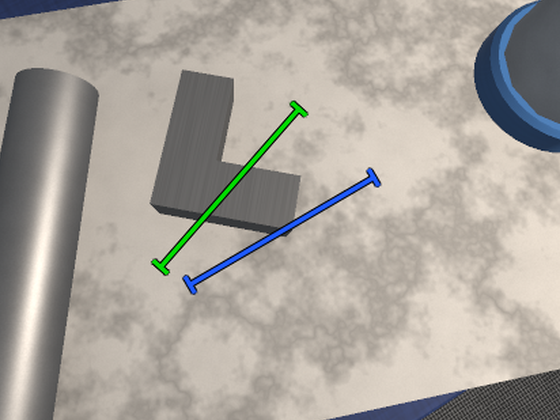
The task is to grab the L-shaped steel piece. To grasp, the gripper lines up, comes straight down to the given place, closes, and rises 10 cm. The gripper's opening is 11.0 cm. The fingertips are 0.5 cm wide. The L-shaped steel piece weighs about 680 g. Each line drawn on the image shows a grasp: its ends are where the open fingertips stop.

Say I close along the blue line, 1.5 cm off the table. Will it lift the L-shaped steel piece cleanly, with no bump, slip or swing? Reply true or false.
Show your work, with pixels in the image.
Open fingertips: [189, 284] and [373, 177]
Way in: clear.
The fingers overlap it by 1.2 cm from their tips.
They meet a corner or a slope.
That's too steep for friction to hold.
Answer: false
